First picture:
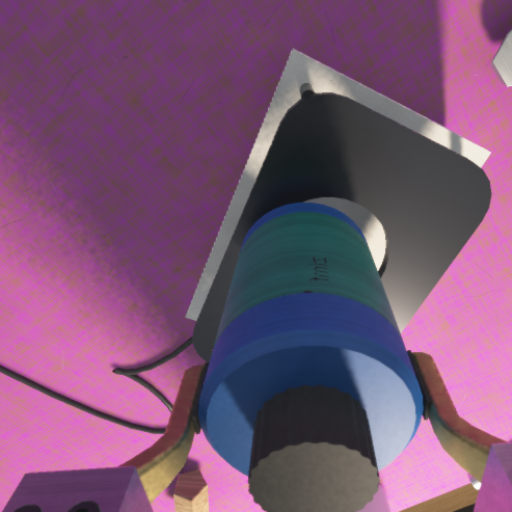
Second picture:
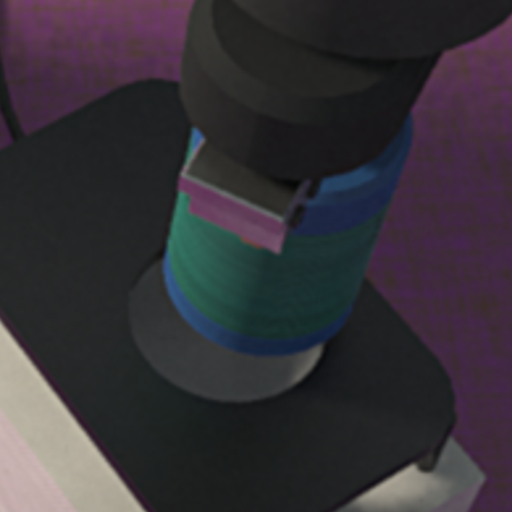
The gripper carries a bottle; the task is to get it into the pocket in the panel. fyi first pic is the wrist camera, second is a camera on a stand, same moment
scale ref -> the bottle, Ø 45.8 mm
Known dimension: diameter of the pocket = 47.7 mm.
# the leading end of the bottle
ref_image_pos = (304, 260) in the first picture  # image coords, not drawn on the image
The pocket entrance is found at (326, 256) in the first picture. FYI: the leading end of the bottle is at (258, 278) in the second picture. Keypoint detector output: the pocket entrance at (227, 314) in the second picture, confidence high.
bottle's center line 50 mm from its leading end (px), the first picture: (308, 360)
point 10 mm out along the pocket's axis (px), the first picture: (328, 270)
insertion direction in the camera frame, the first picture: [-0.03, -0.47, 0.88]
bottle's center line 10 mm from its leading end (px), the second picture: (265, 256)
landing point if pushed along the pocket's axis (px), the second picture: (254, 295)
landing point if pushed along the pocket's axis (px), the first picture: (304, 250)
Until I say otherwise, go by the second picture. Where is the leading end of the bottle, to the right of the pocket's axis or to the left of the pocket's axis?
right
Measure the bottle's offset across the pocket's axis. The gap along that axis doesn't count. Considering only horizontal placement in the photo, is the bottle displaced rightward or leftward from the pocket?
It's displaced rightward.
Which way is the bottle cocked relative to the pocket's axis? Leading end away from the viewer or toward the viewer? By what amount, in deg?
0°
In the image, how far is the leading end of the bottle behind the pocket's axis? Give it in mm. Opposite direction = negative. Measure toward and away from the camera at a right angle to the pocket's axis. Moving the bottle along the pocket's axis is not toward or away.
7.2
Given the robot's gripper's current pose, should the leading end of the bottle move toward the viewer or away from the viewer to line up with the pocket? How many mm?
toward, 7.2 mm
